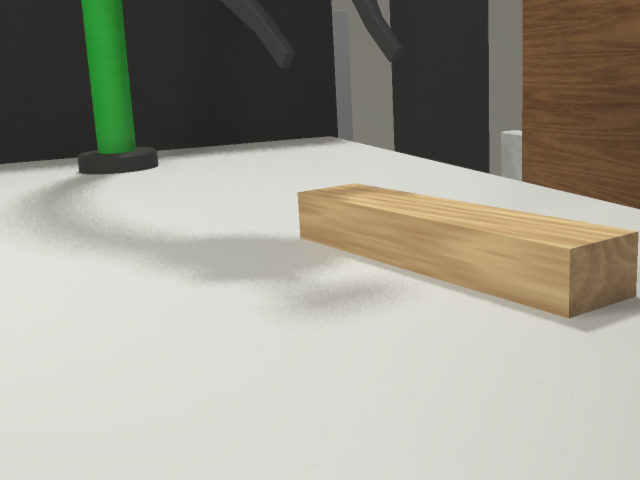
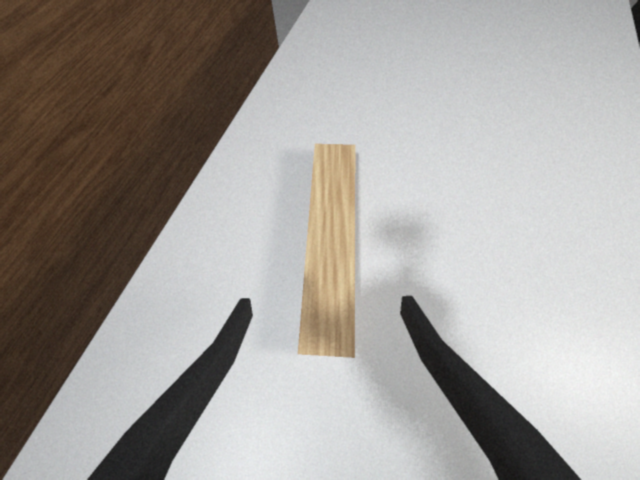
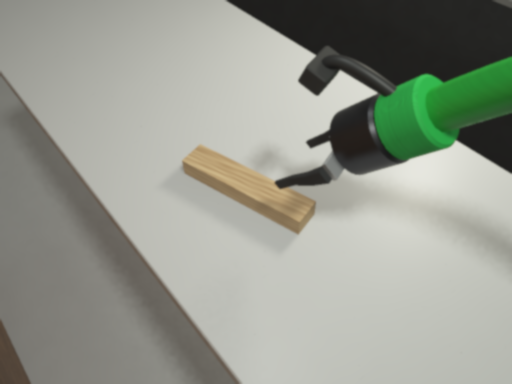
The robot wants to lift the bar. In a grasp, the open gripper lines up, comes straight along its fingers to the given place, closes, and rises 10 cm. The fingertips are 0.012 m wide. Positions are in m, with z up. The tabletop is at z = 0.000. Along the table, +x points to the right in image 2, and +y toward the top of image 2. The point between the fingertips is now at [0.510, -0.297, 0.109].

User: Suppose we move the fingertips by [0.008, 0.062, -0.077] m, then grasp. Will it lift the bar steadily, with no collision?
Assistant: Yes
